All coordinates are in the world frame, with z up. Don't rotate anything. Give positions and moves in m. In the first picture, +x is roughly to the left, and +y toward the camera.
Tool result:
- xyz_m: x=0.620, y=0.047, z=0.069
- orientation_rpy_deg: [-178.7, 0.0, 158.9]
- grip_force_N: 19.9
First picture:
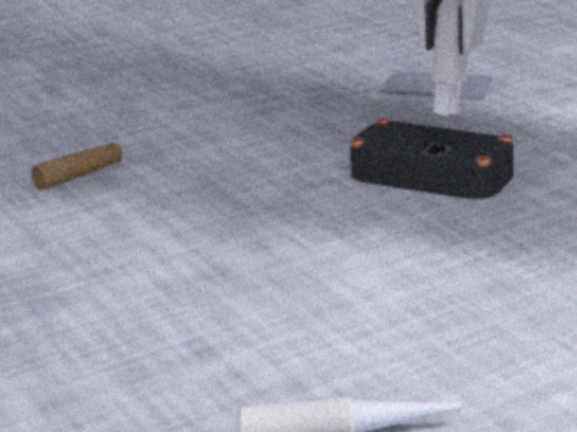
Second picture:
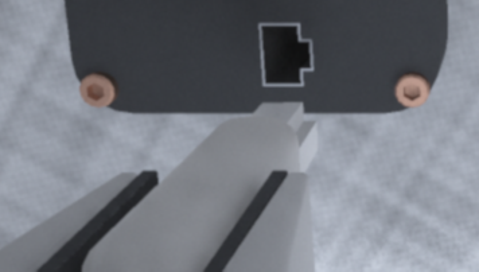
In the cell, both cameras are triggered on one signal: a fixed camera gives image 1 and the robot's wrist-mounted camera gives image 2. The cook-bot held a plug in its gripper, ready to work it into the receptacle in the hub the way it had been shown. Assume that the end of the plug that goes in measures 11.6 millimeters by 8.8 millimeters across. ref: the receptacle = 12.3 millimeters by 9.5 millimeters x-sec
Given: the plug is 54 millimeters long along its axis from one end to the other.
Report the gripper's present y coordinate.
0.047
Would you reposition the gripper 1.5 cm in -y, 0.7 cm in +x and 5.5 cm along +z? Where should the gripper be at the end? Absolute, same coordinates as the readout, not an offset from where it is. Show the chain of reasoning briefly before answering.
Now at x=0.620, y=0.047, z=0.069
Move by x=0.007, y=-0.015, z=0.055
x: 0.620 + 0.007 = 0.627
y: 0.047 - 0.015 = 0.032
z: 0.069 + 0.055 = 0.124
=> x=0.627, y=0.032, z=0.124
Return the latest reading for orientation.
[-178.7, 0.0, 158.9]
